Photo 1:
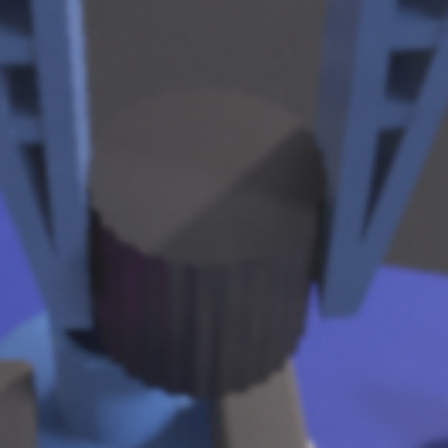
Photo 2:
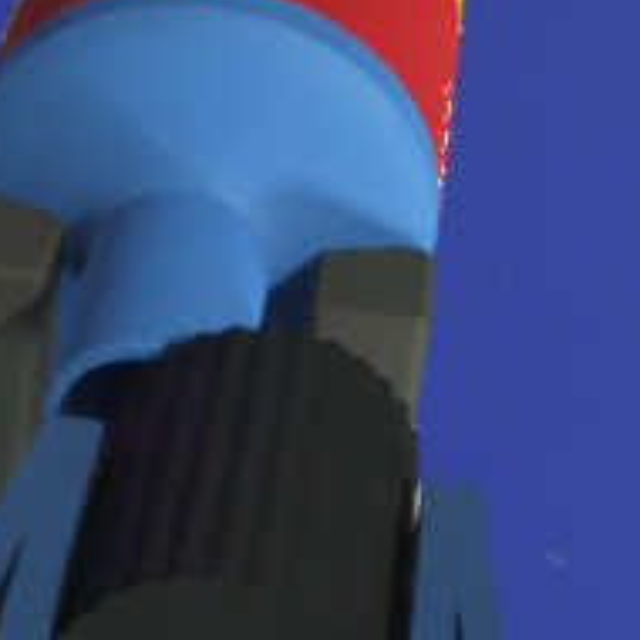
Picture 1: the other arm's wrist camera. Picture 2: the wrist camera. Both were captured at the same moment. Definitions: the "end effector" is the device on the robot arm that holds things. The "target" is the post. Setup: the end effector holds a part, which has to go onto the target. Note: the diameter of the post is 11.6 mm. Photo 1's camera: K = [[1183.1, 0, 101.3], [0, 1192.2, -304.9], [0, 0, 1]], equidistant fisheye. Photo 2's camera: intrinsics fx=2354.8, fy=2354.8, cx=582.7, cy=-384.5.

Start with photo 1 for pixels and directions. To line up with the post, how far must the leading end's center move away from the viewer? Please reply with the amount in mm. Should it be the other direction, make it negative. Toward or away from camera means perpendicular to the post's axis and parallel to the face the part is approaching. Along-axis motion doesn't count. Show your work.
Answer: Photo 1: leading end at (201, 312), post at (114, 313)
Photo 2: leading end at (264, 450), post at (138, 424)
Let g be the gap along the axis, d the offset away from photo 1's camera, and s the offset to the right in photo 1
s ≈ 7.5 mm
In photo 1 it looks -0.4 mm out along the axis: 0.57 g + 0.82 d - 0.05 s = -0.4
In photo 2 it looks -0.1 mm out along the axis: 0.67 g - 0.74 d - 0.04 s = -0.1
Solving: g = 0.1 mm, d = -0.1 mm
Final answer: 0.1

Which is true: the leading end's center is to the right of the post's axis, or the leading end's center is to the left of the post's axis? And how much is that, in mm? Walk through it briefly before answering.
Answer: Leading end at (201, 312), post at (114, 313)
Gap along the axis ≈ 0.2 mm
Pushed straight on, it lands at (201, 313)
Its miss has a component of 87.2 px to the right
Scale that way ≈ 11.59 px/mm
Offset = 87.2 / 11.59 = 7.5 mm
Final answer: right, 7.5 mm
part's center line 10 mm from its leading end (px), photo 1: (204, 243)
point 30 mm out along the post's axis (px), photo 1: (101, 69)
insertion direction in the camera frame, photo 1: [0.04, 0.90, 0.43]
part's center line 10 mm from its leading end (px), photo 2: (240, 578)
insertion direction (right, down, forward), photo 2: [0.01, -0.38, 0.93]
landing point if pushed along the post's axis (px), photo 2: (264, 448)

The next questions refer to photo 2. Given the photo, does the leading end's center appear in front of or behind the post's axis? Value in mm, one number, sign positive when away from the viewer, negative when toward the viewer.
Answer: 0.0
